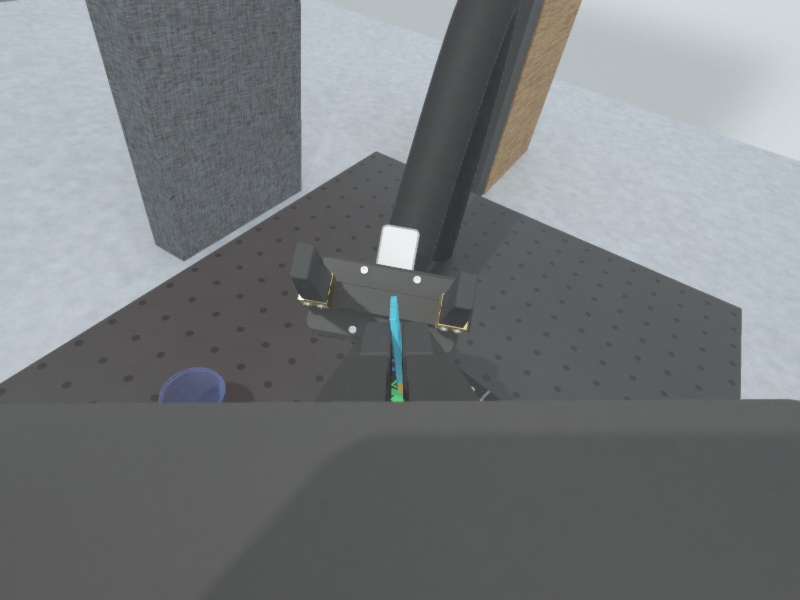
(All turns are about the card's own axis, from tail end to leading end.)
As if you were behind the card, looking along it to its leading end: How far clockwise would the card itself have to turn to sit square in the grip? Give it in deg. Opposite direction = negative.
+6
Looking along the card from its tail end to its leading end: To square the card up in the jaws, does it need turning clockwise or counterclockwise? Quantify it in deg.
Clockwise, 6°
